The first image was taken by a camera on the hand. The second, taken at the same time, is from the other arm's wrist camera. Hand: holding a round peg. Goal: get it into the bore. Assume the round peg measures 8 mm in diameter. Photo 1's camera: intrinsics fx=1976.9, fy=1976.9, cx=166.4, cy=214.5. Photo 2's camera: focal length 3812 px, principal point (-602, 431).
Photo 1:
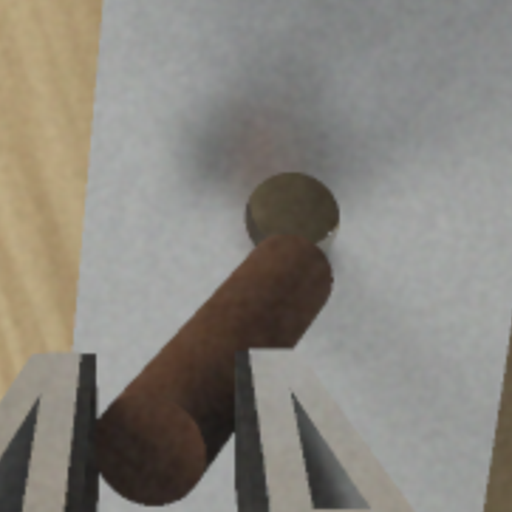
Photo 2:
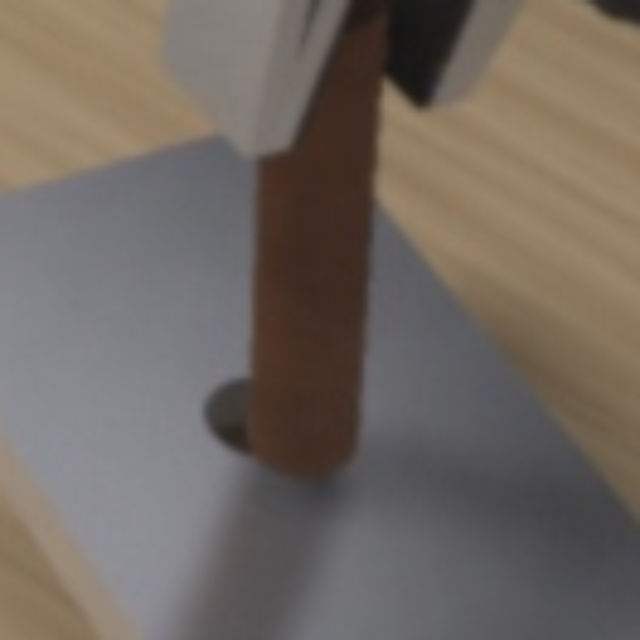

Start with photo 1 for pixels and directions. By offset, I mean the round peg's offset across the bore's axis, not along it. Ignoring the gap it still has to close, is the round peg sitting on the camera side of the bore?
No

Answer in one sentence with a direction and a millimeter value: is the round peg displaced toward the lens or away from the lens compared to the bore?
It is displaced 4.6 mm away from the lens.

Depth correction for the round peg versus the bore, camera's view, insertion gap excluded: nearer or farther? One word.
nearer

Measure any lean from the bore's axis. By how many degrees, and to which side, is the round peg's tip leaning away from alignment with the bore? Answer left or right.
8 degrees, right

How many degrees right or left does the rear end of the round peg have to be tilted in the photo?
8° right.
